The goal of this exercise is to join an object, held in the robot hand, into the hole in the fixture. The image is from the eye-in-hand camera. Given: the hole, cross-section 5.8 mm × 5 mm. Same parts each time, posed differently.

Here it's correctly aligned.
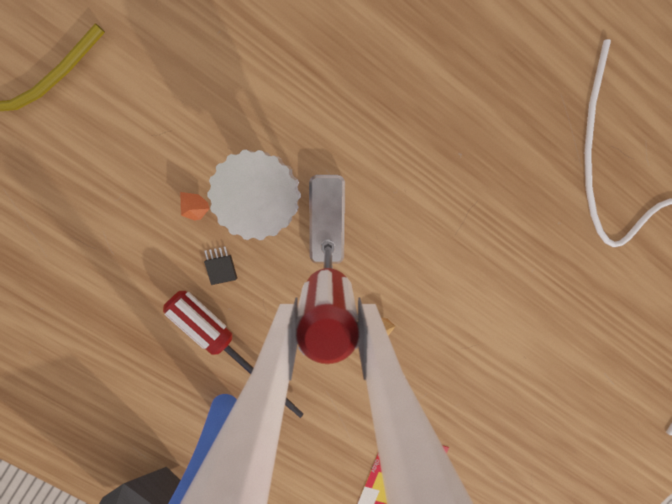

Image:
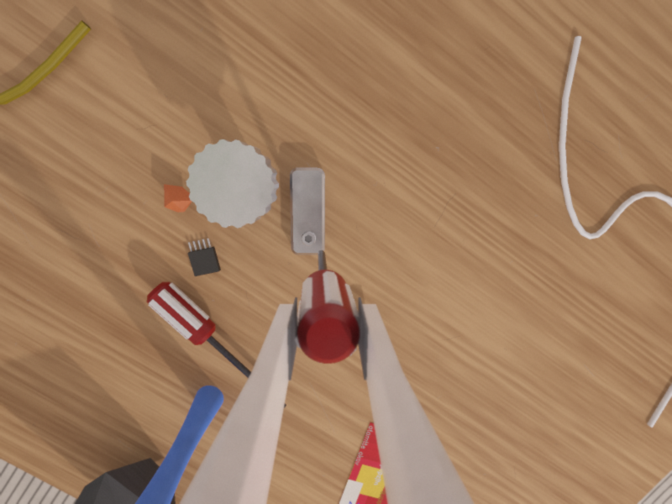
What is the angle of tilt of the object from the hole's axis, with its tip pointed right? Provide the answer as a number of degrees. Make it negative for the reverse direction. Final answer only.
-2.1

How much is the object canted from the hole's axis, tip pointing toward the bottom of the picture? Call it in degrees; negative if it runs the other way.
0.0

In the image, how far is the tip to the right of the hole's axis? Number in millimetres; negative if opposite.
+9.0

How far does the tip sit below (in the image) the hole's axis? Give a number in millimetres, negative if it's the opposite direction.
+7.4

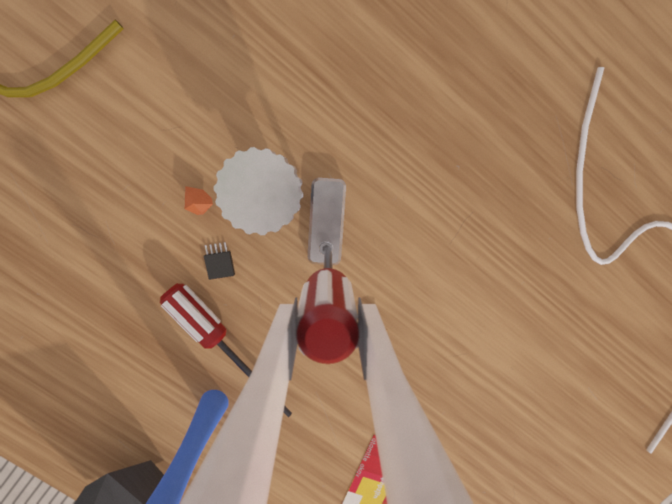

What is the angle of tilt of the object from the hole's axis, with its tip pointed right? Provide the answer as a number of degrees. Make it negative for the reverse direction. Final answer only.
+0.3

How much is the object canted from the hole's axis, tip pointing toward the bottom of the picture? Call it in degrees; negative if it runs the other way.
-1.8

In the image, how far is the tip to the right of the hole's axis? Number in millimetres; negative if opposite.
+1.3

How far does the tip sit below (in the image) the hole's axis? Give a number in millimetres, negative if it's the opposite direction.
-1.7

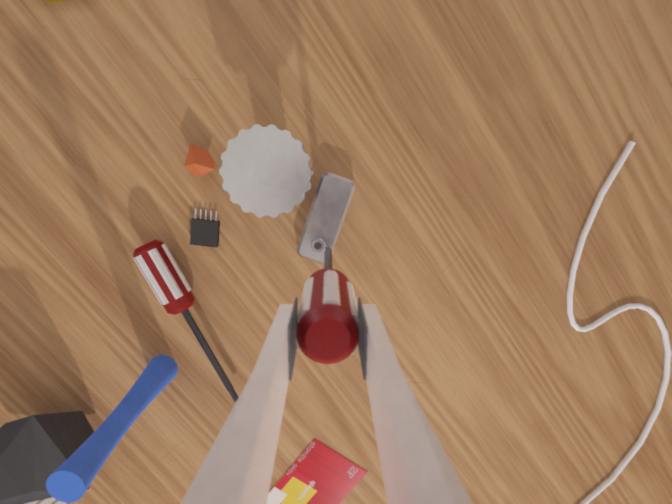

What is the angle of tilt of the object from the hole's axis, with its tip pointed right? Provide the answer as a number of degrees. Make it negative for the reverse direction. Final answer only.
0.0

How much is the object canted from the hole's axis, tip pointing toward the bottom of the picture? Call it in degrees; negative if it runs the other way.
0.0

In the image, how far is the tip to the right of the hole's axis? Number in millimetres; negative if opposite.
+6.8

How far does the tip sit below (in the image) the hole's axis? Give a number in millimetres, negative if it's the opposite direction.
+1.8

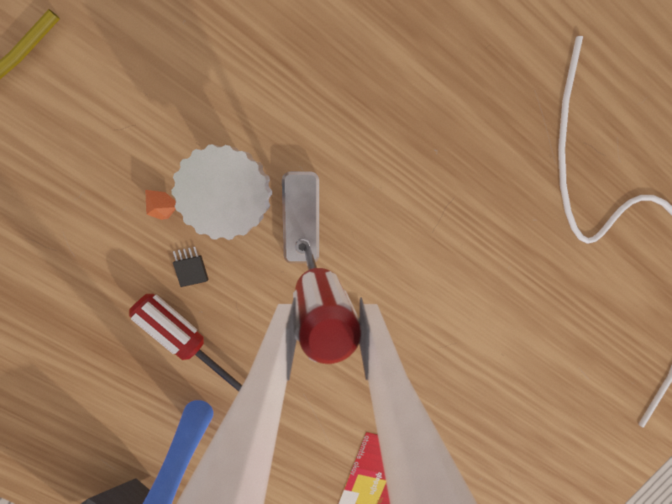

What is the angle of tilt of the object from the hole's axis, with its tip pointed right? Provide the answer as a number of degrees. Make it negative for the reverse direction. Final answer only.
-3.7

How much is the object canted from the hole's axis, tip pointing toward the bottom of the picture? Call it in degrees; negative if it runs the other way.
-0.3

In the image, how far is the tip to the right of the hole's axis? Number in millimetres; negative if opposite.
+3.2

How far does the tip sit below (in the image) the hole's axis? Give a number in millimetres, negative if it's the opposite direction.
+1.3

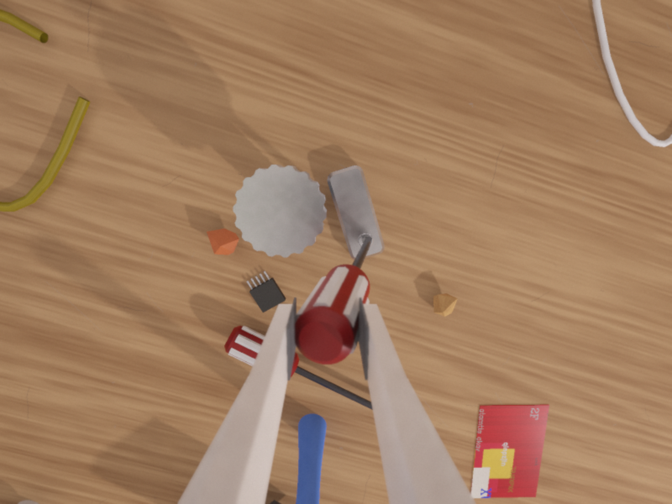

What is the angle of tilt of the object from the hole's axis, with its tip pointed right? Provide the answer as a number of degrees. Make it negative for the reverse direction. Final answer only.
+12.7

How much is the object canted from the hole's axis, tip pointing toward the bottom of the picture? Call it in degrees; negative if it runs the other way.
-3.6

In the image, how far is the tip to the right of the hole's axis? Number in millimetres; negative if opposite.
+1.8

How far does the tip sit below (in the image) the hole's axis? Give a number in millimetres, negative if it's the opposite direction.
-1.0

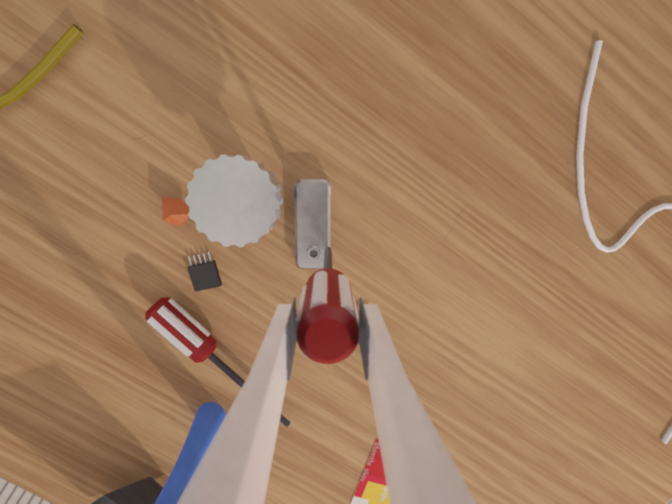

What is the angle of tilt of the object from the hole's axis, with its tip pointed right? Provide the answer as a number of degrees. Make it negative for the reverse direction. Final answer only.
0.0

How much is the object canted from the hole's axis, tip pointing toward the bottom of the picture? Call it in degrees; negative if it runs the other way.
0.0

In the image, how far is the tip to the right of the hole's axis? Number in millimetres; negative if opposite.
+9.5

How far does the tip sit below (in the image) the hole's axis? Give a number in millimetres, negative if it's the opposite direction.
-2.5

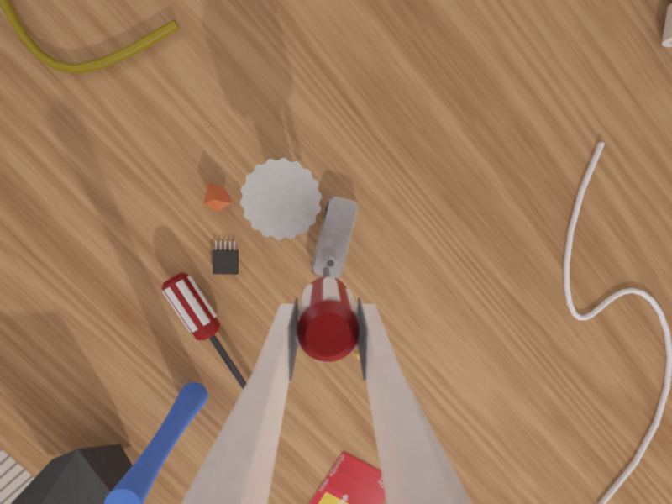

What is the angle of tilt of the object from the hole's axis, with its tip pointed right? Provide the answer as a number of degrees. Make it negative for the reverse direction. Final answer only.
+0.4

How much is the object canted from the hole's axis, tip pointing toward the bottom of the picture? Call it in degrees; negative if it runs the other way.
+2.0

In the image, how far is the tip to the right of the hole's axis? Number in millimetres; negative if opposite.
-3.7

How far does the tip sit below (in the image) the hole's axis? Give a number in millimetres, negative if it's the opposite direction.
+0.3
